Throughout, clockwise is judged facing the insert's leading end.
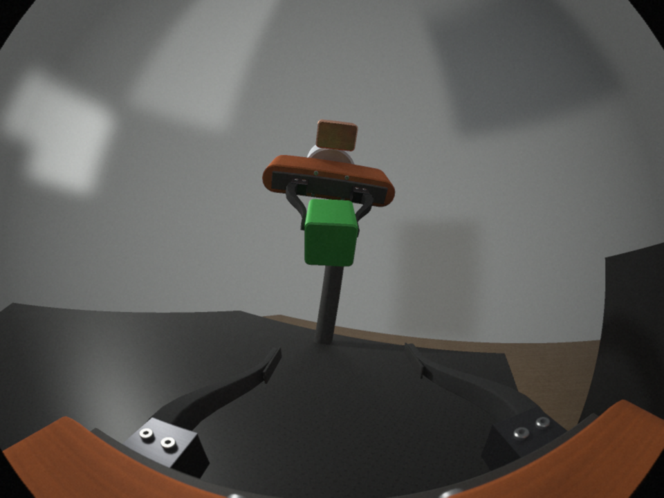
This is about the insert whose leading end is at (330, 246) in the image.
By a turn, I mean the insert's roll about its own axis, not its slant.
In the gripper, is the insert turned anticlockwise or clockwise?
anticlockwise

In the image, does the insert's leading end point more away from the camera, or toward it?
toward

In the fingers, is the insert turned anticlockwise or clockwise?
anticlockwise
